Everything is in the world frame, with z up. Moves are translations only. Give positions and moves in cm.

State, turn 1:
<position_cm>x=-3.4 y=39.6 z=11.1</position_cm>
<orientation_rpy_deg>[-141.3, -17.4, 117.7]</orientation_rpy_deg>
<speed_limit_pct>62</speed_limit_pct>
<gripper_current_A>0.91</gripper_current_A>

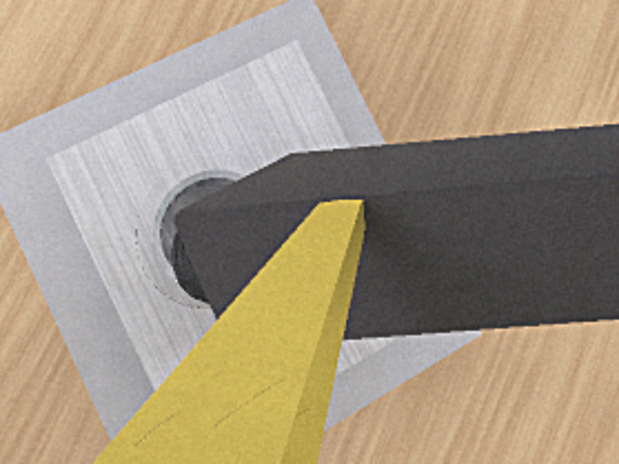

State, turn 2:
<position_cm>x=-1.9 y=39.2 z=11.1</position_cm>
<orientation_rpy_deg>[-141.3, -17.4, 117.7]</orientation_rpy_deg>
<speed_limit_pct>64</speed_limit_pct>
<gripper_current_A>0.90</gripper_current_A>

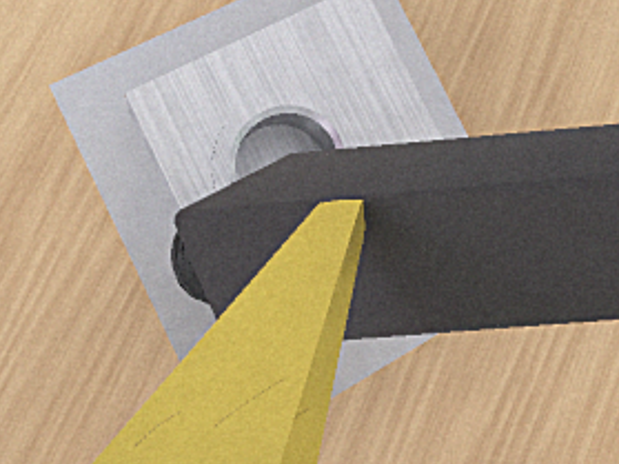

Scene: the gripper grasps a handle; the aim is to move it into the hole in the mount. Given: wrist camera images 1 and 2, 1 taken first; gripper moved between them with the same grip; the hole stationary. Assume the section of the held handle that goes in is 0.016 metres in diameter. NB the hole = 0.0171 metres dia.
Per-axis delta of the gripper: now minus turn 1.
x=1.5 y=-0.4 z=0.0

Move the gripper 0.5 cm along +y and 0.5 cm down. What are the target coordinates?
x=-1.9 y=39.7 z=10.6
